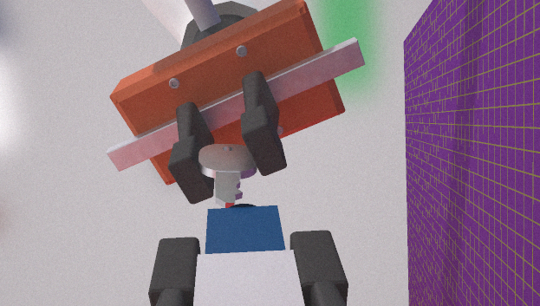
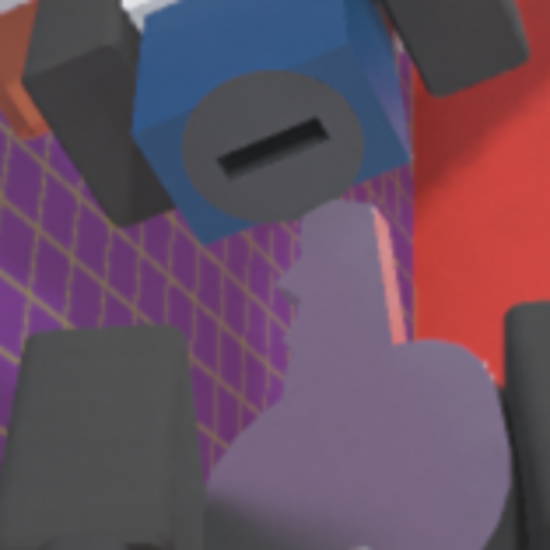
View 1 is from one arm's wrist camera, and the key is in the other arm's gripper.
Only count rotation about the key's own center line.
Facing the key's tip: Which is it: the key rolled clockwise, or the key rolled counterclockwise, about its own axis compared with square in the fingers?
clockwise
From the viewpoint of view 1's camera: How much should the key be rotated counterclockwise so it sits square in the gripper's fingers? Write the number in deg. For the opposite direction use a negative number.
+28
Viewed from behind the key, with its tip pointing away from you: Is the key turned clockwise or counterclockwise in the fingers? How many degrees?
counterclockwise, 28°
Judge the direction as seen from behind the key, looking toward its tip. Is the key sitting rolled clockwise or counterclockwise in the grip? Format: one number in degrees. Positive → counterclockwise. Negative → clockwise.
+28
